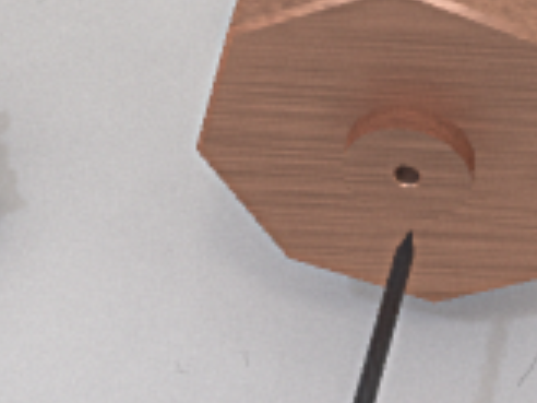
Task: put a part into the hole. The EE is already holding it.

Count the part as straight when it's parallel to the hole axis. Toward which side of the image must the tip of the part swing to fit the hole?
Left
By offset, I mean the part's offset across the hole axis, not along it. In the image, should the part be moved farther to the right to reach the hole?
No
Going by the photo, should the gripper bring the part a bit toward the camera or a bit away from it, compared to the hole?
A bit toward the camera, 8.6 mm.
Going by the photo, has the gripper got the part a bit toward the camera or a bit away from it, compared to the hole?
A bit away from the camera, 8.6 mm.
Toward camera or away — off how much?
8.6 mm away from the camera.
